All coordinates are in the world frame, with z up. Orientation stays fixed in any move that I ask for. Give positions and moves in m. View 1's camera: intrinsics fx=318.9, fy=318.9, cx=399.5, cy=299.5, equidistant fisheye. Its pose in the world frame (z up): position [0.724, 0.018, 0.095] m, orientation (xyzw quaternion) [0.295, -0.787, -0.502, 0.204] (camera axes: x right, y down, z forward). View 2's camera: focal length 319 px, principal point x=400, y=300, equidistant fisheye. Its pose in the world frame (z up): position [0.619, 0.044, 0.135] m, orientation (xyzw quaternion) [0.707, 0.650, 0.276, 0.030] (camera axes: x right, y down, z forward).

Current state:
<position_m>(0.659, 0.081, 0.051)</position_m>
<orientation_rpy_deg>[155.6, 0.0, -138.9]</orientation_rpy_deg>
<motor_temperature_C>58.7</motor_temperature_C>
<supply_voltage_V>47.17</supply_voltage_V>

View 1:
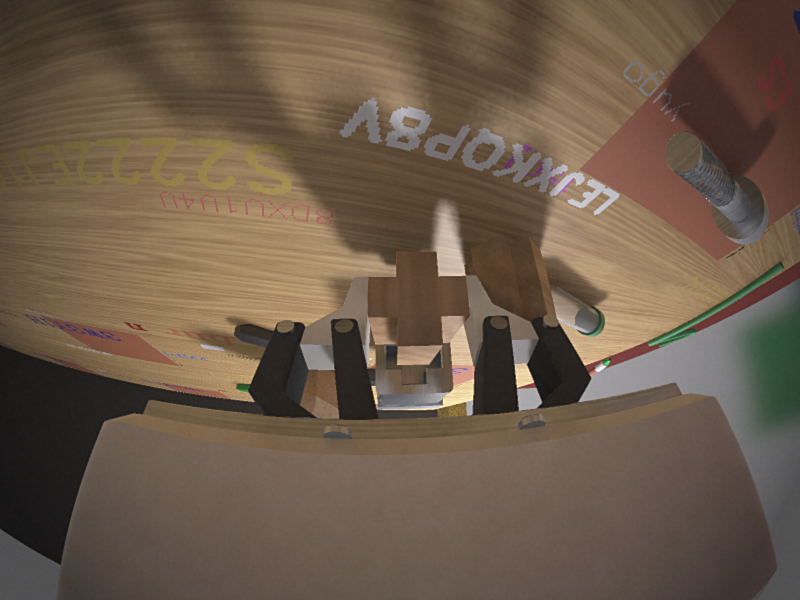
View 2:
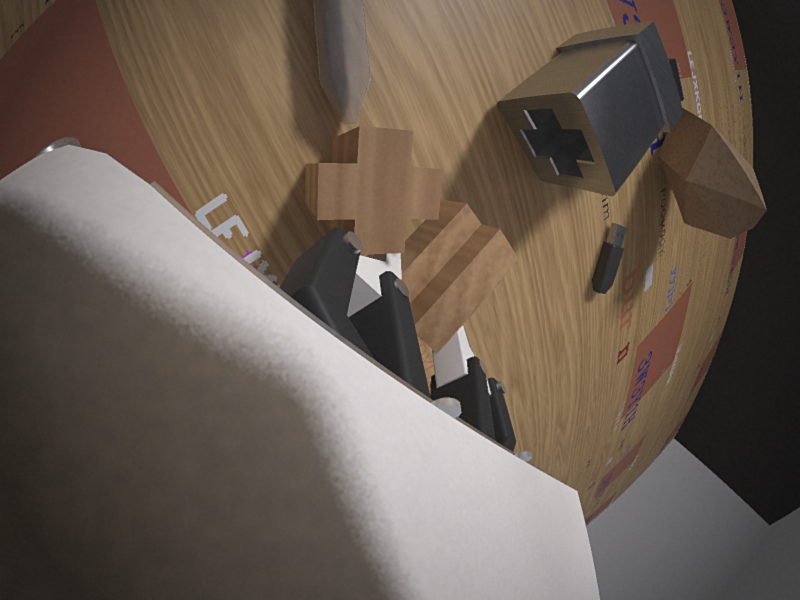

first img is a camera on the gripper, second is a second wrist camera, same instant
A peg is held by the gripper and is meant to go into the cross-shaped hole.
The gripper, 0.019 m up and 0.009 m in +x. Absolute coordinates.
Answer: (0.668, 0.081, 0.070)

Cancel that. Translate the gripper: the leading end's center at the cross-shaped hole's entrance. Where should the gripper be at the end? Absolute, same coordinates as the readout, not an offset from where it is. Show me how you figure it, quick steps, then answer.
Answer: Now at (0.659, 0.081, 0.051)
Move by (-0.032, 0.031, 0.000)
x: 0.659 - 0.032 = 0.627
y: 0.081 + 0.031 = 0.112
z: 0.051 + 0.000 = 0.051
Answer: (0.627, 0.112, 0.051)
